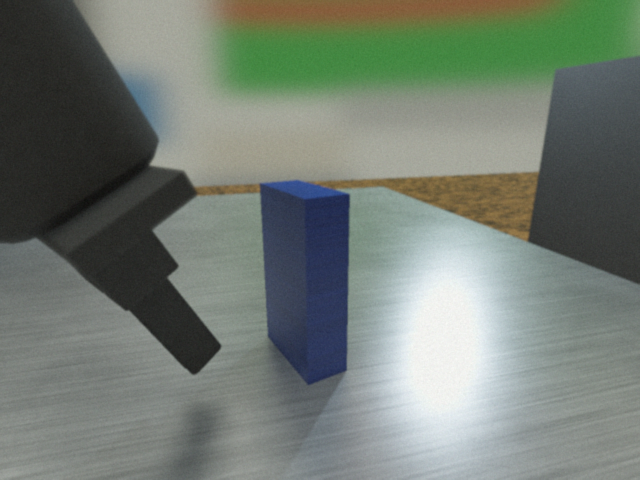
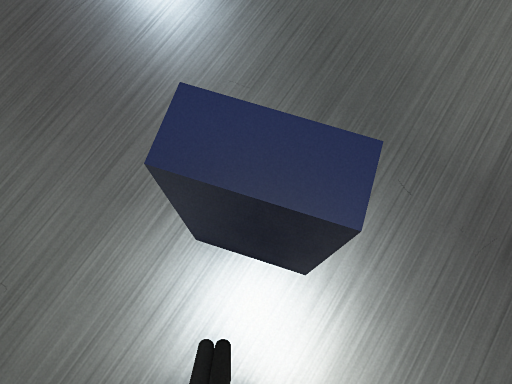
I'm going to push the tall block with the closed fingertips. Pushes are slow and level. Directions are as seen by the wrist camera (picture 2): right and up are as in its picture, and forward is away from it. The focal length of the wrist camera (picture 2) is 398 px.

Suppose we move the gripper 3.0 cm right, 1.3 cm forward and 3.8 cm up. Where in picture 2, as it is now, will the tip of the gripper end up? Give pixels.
(313, 224)

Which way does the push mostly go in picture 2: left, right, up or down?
up

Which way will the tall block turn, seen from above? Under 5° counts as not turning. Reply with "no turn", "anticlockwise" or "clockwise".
anticlockwise
